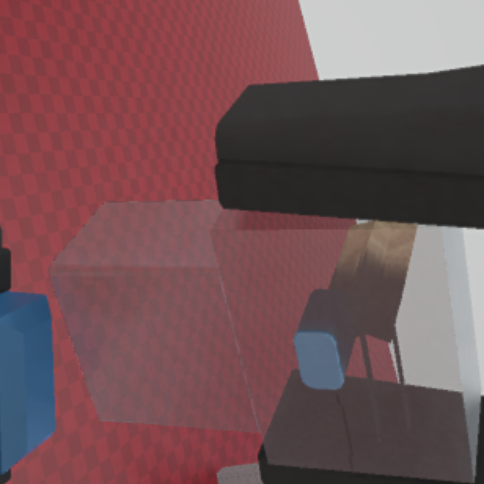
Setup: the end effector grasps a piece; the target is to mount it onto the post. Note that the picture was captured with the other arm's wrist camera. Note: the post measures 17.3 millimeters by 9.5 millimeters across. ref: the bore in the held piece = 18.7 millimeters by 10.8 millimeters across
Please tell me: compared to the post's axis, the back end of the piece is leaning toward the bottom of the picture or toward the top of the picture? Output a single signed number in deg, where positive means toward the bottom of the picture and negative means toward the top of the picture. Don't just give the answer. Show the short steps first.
Leading end at x=101, y=309
30 mm back along its center line: x=333, y=315
If it were straight, that would be at x=334, y=332
The difference has a component of 16.0 px toward the top of the picture
At about 9.12 px/mm, that's 16.0 / 9.12 = 1.8 mm
Its back end leans asin(1.8 / 30) = 3° that way, so its leading end points toward the bottom of the picture
Final answer: -3
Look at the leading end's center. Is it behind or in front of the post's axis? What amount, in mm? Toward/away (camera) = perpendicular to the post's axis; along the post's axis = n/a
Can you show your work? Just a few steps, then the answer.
Leading end at x=101, y=309, post at x=40, y=383
Gap along the axis ≈ 1.5 mm
Pushed straight on, it lands at x=91, y=308
Its miss has a component of 37.3 px away from the viewer
Scale that way ≈ 4.4 px/mm
Offset = 37.3 / 4.4 = 8.5 mm
Final answer: Behind, 8.5 mm
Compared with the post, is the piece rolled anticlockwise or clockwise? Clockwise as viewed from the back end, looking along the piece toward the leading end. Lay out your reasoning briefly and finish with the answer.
Across its leading end, its midline runs from x=76, y=231 to x=125, y=380
Matched to the post, that would run from x=93, y=218 to x=109, y=399
So it's rolled about 21° anticlockwise
Final answer: Anticlockwise
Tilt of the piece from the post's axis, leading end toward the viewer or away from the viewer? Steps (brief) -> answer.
If it were straight, the piece would be seen about 61° from end-on
It's seen about 59° from end-on
Its back end leans 61 - 59 = 2° toward the viewer, so its leading end points away from the viewer
Final answer: Away
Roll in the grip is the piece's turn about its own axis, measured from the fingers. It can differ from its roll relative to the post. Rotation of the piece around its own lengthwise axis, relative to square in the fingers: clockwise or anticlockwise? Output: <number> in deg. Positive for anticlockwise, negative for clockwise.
0
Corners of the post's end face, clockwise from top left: x=23, y=333, x=51, y=317, x=55, y=429, x=27, y=451
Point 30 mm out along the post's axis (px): x=293, y=417
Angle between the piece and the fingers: 5°
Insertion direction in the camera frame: [-0.94, 0.00, 0.33]
